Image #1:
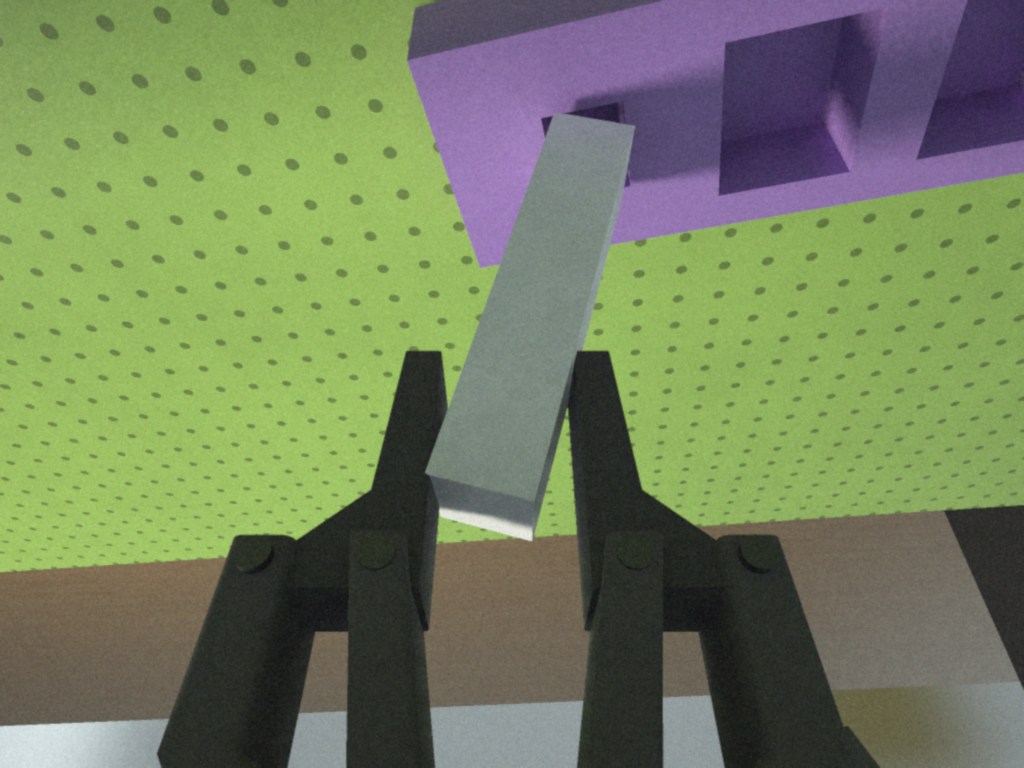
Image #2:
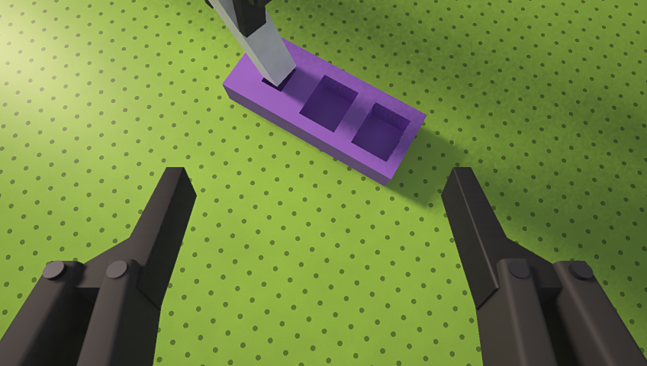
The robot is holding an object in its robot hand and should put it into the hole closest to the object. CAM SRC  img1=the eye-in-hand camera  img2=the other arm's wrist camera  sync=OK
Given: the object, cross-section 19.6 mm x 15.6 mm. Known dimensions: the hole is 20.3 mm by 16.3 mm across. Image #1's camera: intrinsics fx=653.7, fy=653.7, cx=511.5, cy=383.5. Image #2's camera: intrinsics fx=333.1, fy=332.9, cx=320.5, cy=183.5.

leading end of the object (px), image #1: x=589, y=159
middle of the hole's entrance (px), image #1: x=588, y=153
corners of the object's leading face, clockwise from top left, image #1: x=554, y=111, x=635, y=125, x=621, y=201, x=551, y=187
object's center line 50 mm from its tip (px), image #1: x=527, y=363
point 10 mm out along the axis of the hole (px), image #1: x=592, y=183
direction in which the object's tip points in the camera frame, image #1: [0.26, -0.85, 0.46]
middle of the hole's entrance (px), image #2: x=278, y=75
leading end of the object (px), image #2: x=279, y=71
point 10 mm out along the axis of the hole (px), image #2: x=277, y=67
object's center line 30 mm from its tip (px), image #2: x=260, y=40
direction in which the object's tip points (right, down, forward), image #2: [0.28, 0.32, 0.91]
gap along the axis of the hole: 3.6 mm
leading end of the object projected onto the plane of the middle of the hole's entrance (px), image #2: x=280, y=74
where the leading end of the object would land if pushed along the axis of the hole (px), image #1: x=588, y=148
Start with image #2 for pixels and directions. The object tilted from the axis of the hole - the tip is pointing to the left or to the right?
right
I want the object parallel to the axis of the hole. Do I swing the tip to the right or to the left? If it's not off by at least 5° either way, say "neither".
left
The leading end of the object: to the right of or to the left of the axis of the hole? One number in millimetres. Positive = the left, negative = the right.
-1.0
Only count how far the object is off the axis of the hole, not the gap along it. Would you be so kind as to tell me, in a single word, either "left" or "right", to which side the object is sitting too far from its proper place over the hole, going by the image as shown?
right
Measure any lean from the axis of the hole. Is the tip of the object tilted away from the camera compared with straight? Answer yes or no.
no
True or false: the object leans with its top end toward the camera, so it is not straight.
False
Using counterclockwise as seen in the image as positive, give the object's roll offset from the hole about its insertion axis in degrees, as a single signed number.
-12
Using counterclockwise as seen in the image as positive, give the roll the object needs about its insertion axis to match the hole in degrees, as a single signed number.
12
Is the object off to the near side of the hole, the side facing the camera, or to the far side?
far
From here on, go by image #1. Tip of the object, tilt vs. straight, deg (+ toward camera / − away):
4°
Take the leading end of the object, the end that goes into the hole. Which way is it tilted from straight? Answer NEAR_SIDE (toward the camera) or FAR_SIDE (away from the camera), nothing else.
NEAR_SIDE
